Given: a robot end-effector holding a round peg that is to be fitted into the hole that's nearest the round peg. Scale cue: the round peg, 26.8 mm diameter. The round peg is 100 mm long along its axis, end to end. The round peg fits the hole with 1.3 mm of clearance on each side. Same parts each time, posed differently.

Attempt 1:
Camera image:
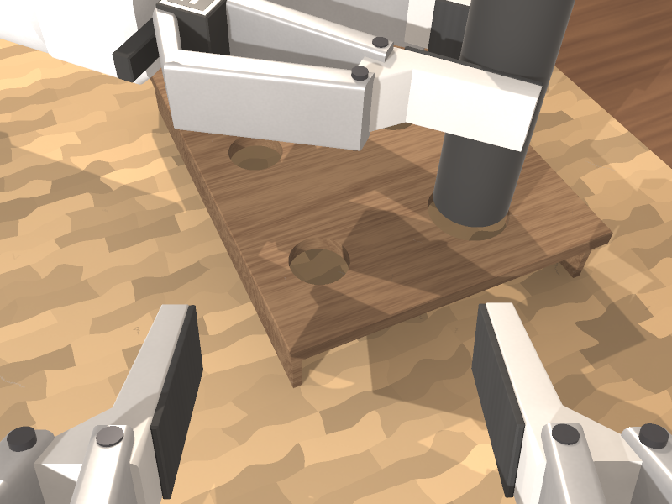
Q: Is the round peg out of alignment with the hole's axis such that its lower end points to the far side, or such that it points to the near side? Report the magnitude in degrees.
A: 0 deg

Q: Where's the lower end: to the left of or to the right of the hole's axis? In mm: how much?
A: 0.0 mm
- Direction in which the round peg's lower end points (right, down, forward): [-0.03, 0.65, 0.76]

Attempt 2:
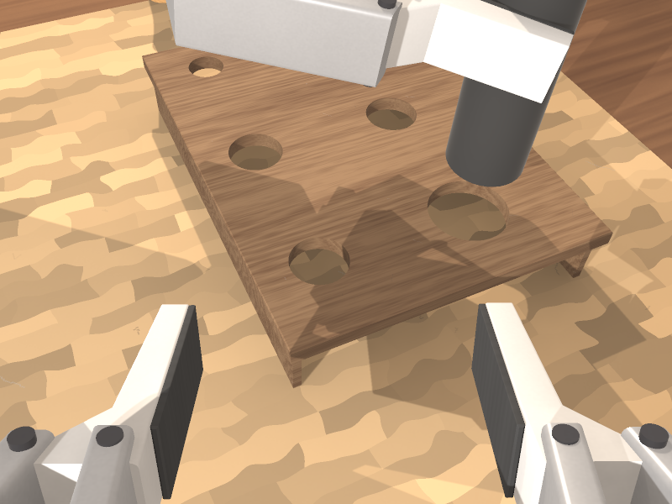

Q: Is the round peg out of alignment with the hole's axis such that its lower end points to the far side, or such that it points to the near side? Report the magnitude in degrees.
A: 2 deg to the far side

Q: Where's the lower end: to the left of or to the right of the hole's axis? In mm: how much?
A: 1.0 mm right
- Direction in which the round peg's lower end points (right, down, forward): [-0.06, 0.61, 0.79]

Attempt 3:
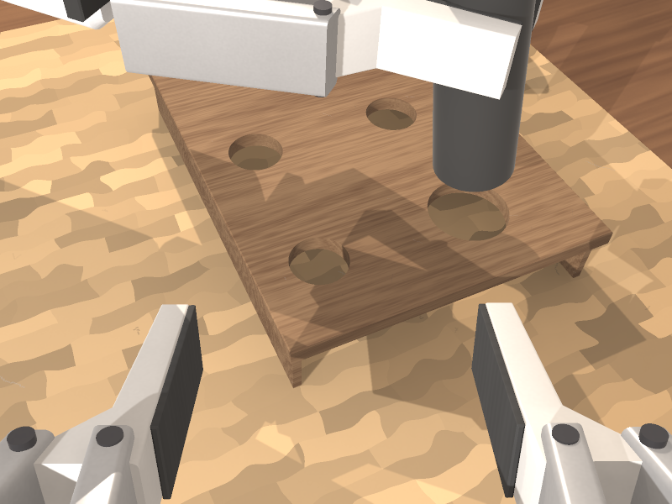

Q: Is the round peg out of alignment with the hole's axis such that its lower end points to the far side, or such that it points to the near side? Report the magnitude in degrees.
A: 2 deg to the far side

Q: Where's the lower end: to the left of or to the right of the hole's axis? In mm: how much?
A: 2.2 mm left
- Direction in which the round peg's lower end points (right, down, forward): [0.10, 0.64, 0.76]

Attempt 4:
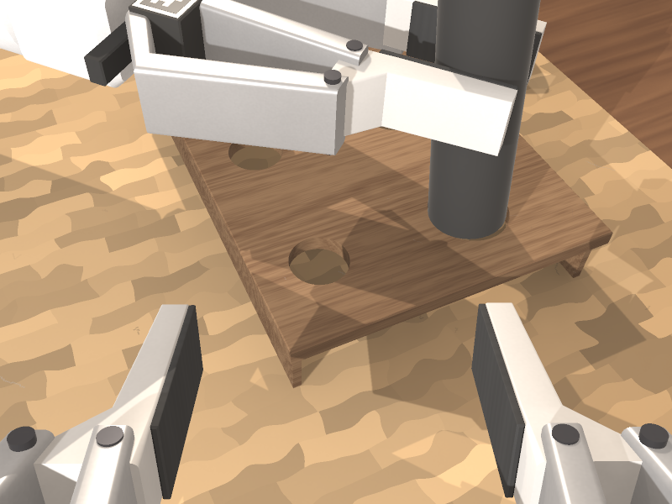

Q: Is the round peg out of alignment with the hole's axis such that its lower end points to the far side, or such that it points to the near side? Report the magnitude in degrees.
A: 1 deg to the near side

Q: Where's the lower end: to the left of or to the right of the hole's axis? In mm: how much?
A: 0.5 mm left
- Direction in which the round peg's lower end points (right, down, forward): [0.06, 0.68, 0.73]

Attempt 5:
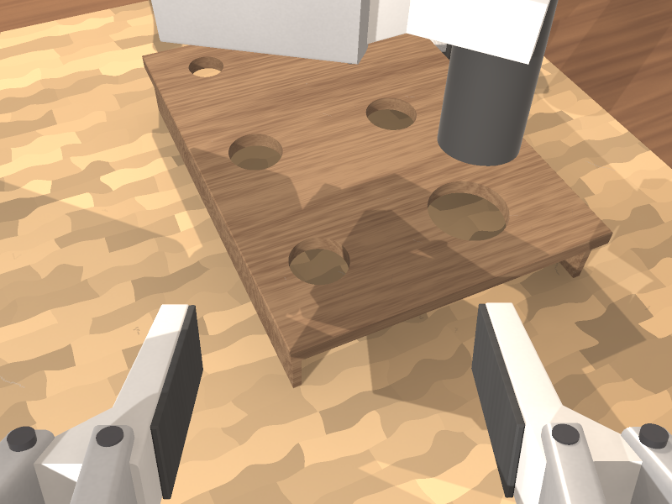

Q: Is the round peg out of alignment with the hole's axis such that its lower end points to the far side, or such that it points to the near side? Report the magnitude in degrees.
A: 8 deg to the near side

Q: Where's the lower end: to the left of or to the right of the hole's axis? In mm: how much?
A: 2.3 mm left
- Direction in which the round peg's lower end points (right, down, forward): [-0.05, 0.75, 0.66]

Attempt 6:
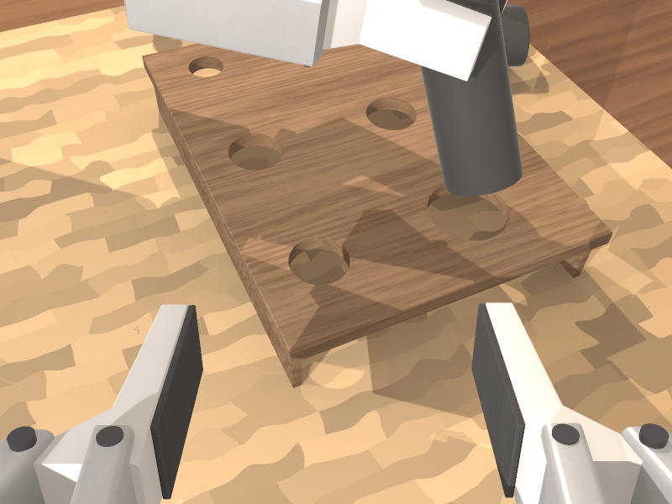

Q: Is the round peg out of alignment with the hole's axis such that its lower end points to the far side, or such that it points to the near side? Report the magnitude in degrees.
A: 16 deg to the near side

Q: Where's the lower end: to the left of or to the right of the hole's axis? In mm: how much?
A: 2.2 mm right
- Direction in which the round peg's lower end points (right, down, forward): [0.25, 0.85, 0.46]

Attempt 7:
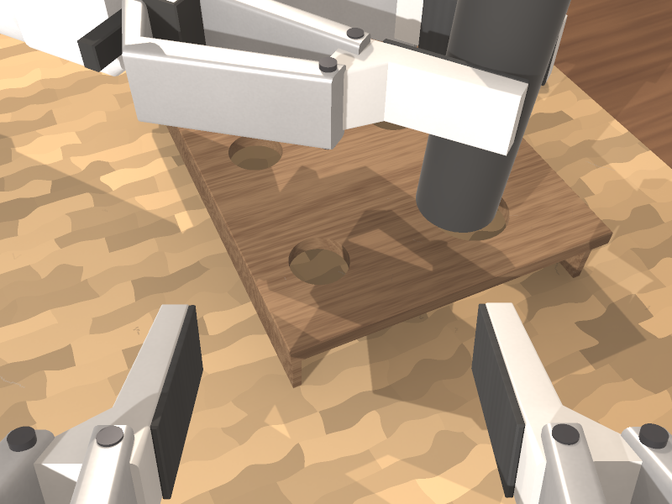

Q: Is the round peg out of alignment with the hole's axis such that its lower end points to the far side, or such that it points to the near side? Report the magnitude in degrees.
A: 1 deg to the far side

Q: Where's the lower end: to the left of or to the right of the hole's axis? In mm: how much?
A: 4.7 mm left
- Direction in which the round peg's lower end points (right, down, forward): [-0.06, 0.63, 0.78]

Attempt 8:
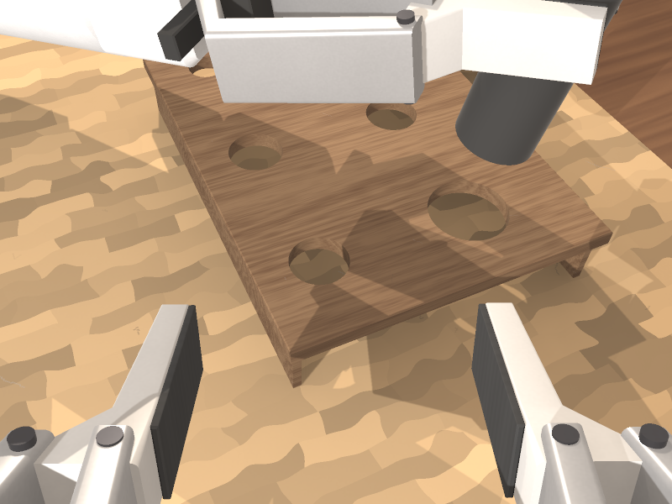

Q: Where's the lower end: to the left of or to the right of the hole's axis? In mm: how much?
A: 2.2 mm right
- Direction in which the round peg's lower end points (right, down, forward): [-0.21, 0.61, 0.77]
